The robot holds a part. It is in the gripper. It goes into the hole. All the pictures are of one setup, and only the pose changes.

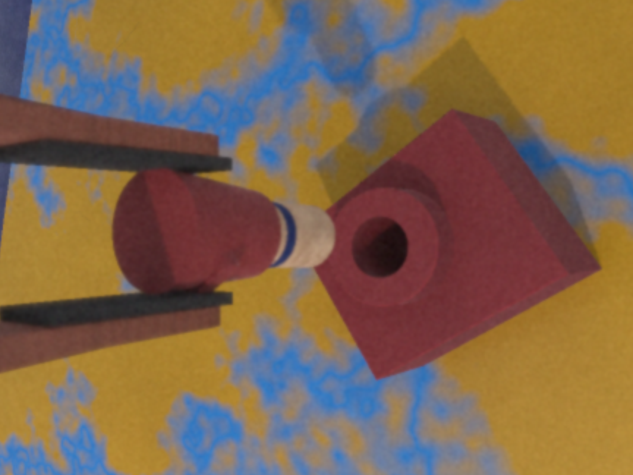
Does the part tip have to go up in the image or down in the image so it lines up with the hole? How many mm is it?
2.9 mm down
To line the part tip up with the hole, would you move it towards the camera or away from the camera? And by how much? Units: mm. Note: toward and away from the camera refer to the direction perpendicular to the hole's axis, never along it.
5.9 mm towards
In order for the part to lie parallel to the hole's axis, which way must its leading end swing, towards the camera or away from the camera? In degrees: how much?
2° away
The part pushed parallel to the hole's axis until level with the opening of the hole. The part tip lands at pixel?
(356, 235)

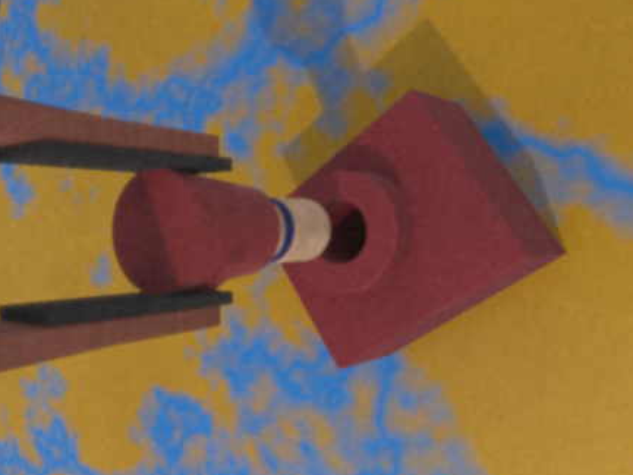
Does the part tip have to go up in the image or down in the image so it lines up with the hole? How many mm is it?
0.7 mm down
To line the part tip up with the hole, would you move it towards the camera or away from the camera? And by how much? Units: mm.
2.8 mm towards
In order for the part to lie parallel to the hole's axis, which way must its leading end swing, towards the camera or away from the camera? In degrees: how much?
0°
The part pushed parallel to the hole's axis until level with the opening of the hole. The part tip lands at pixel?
(327, 229)

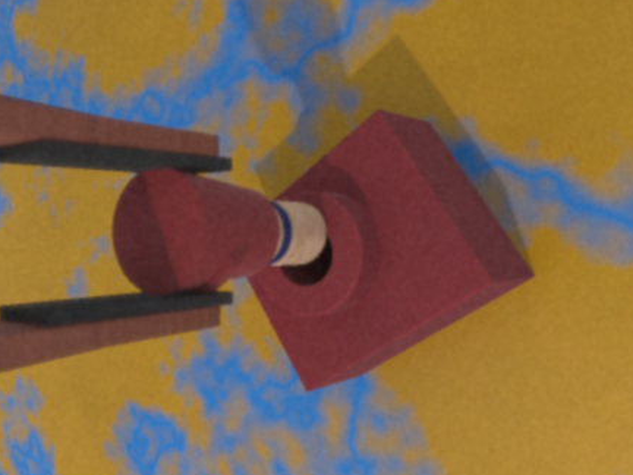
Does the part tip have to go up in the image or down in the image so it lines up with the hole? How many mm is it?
4.7 mm down
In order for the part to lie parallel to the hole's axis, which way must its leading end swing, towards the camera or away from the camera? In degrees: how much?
1° towards
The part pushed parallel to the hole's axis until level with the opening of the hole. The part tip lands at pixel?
(303, 233)

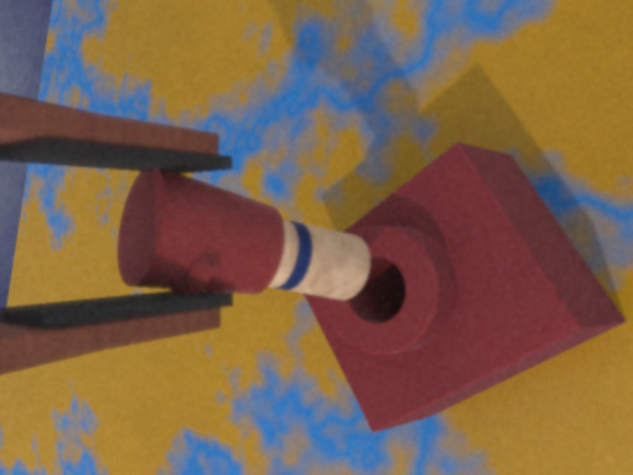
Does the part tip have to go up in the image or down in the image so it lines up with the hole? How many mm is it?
5.0 mm down
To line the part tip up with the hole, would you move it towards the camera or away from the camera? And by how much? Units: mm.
0.4 mm away
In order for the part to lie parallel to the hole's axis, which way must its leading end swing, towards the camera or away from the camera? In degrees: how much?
18° away
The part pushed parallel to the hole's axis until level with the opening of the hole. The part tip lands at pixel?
(376, 267)

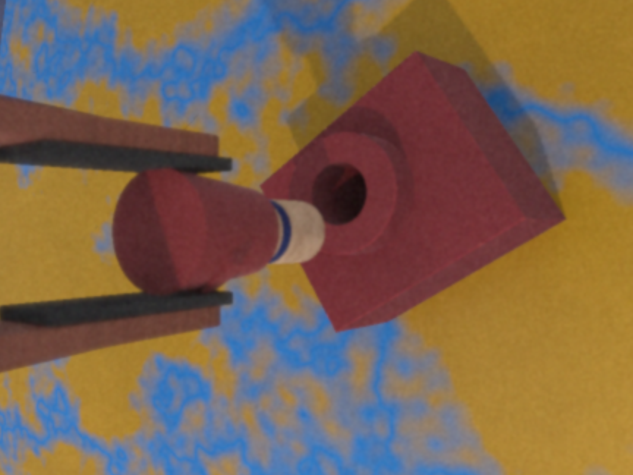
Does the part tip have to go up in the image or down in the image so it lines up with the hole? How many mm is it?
9.0 mm up
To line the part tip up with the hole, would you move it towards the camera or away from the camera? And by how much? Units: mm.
3.0 mm towards
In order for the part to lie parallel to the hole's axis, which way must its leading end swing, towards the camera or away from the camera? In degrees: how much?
3° towards
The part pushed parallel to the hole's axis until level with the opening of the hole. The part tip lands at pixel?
(325, 231)

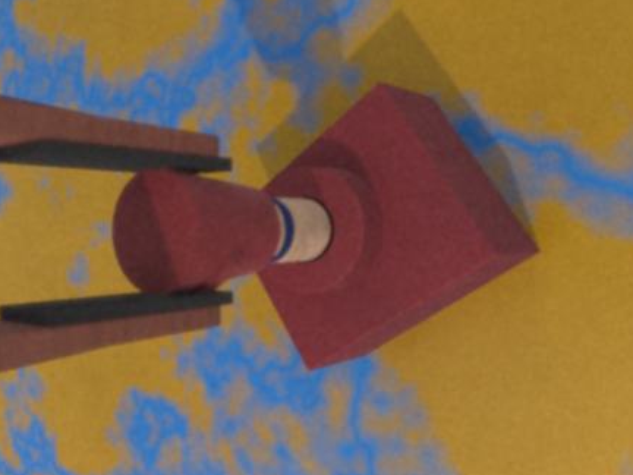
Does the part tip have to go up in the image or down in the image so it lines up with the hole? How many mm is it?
0.0 mm
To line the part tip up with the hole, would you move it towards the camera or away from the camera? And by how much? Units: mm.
0.0 mm
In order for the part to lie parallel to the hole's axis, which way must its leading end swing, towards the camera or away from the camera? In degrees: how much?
0°
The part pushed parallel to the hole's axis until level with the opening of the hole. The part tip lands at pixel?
(305, 229)
